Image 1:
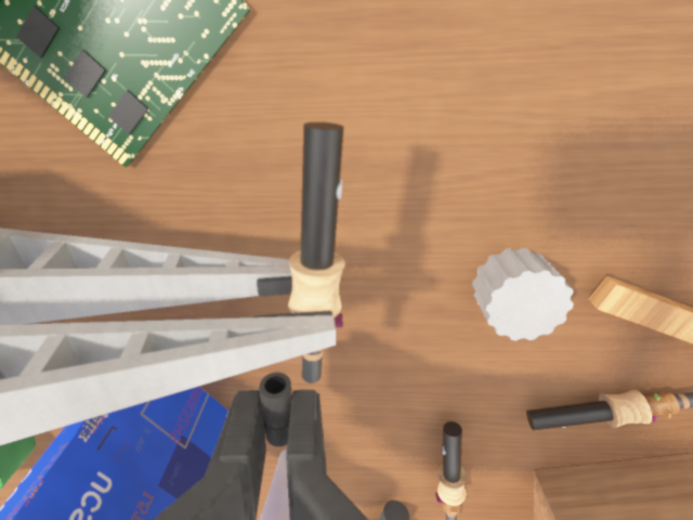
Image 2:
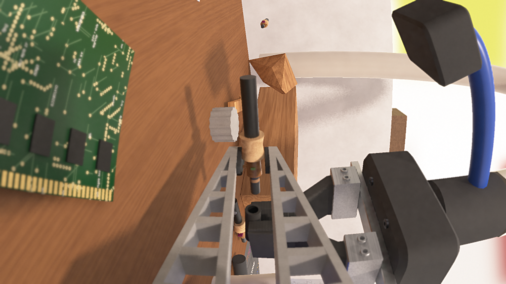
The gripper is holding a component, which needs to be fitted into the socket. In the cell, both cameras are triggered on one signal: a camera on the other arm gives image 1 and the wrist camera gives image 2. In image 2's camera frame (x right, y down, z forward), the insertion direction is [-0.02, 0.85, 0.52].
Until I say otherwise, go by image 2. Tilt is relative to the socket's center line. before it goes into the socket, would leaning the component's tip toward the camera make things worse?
yes

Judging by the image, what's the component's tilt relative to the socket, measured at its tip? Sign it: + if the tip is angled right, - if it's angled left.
4°

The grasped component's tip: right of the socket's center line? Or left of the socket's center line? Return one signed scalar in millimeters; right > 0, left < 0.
1

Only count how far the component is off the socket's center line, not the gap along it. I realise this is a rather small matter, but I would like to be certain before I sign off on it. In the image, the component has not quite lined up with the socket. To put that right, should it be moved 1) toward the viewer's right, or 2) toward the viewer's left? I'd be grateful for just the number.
2

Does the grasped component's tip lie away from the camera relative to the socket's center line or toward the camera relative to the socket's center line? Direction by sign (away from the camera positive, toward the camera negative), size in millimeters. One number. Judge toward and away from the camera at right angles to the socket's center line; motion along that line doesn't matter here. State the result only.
10

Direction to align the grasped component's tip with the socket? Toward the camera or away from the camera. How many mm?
toward, 10 mm
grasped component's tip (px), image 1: (311, 376)
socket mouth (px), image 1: (275, 384)
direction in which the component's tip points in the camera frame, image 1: [-0.07, 0.87, 0.48]
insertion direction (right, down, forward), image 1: [-0.02, 0.83, 0.55]
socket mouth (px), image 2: (253, 209)
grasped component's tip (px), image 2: (255, 191)
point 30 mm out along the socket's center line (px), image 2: (254, 165)
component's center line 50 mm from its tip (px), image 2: (250, 108)
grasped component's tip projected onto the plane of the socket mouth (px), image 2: (255, 197)
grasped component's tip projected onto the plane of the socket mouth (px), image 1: (311, 386)

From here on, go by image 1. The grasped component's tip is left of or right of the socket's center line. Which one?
right

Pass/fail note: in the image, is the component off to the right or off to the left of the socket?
Off to the right

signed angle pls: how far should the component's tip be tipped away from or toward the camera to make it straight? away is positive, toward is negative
+4°

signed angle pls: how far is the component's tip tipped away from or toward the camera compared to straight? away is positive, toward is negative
-4°
